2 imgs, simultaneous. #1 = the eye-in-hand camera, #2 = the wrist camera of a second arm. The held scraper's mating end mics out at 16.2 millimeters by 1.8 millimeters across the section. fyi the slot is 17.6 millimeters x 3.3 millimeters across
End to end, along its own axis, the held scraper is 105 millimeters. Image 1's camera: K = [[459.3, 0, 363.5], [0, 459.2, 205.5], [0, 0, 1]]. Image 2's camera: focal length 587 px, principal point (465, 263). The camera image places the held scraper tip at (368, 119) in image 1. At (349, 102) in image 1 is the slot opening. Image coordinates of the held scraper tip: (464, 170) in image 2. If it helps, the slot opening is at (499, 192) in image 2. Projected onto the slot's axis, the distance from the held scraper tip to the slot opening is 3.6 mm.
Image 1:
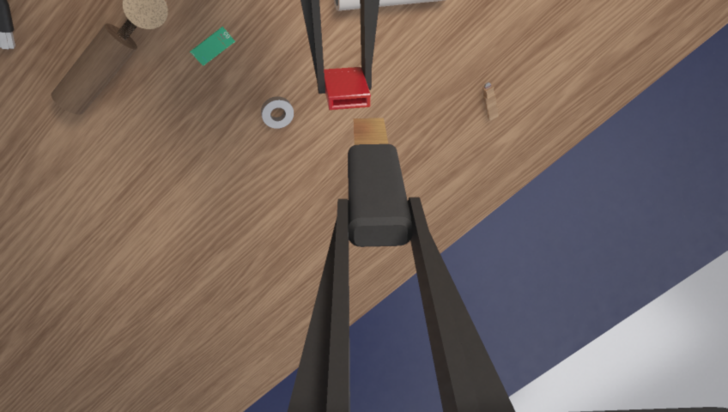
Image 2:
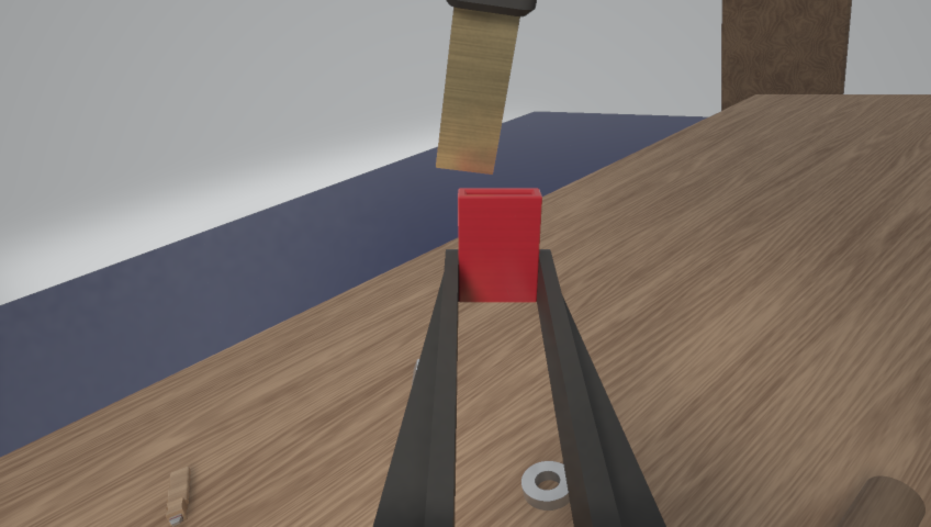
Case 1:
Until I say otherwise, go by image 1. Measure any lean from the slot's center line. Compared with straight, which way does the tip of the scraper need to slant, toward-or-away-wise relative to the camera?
Toward the camera

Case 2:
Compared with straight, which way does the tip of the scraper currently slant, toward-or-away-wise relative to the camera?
Away from the camera

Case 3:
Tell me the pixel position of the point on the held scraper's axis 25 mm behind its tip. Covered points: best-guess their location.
(370, 138)

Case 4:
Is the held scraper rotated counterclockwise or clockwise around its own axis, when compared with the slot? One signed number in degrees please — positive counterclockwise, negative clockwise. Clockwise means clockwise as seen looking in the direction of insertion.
0

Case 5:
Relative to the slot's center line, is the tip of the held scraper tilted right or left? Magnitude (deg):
5° right

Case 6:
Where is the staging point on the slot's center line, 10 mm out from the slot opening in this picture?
(352, 112)

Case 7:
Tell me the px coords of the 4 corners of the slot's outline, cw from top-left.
(332, 100), (366, 98), (366, 103), (333, 106)

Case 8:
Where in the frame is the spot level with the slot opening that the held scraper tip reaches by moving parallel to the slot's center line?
(367, 115)

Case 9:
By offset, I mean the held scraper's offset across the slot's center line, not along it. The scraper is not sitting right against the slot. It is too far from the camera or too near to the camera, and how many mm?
Too far from the camera, by 11 mm.

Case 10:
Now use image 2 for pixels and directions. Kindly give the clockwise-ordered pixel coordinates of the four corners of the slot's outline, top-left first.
(466, 190), (531, 190), (532, 193), (466, 193)

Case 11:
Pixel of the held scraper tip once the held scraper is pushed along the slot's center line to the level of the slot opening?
(464, 182)

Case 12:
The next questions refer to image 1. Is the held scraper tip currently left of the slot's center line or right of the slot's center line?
right

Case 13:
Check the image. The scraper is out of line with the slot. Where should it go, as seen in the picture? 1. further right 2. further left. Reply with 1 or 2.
2

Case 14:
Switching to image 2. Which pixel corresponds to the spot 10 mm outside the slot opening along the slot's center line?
(500, 155)

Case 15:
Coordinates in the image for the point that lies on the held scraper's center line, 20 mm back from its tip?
(474, 101)
